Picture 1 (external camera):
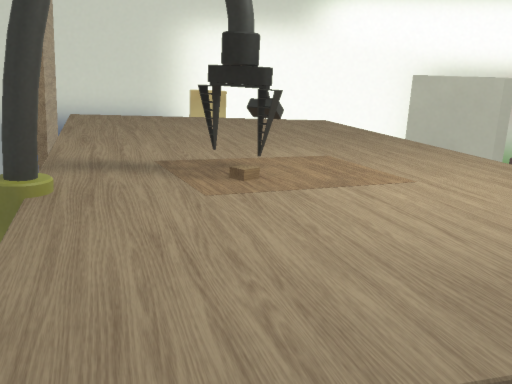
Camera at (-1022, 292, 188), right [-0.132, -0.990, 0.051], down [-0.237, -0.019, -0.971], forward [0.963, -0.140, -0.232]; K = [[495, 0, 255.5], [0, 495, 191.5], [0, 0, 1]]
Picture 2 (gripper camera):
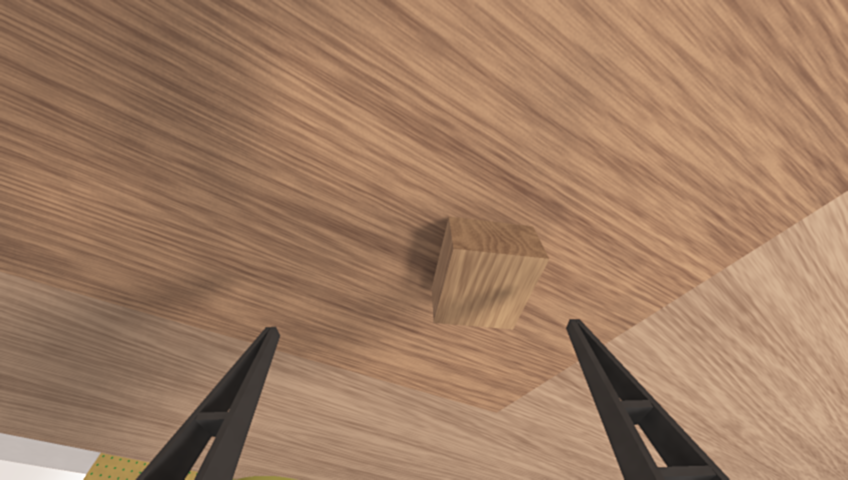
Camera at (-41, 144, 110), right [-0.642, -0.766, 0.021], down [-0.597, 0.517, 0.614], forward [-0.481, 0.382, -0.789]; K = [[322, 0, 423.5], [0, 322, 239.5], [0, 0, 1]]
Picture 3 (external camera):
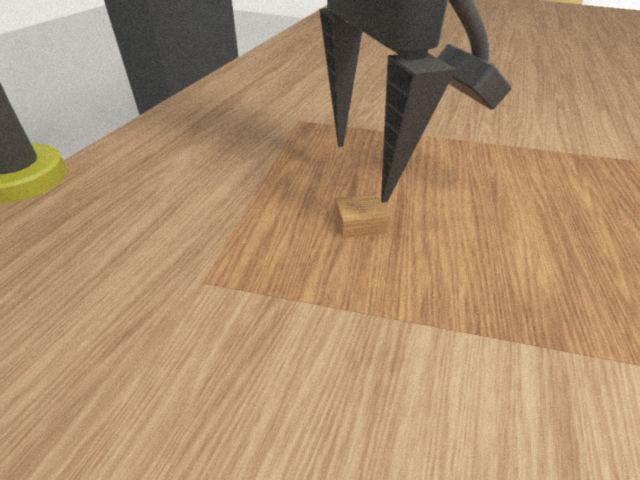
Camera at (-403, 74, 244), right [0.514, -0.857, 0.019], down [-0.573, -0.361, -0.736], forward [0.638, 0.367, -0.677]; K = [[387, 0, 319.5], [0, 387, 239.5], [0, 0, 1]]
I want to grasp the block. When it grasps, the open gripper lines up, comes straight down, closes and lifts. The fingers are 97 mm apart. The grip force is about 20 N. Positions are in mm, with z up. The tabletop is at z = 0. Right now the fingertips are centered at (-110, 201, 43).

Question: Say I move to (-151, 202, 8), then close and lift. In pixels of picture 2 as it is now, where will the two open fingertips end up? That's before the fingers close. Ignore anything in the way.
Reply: (374, 310) and (573, 305)

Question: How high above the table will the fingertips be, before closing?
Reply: 8 mm

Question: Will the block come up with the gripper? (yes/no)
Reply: no
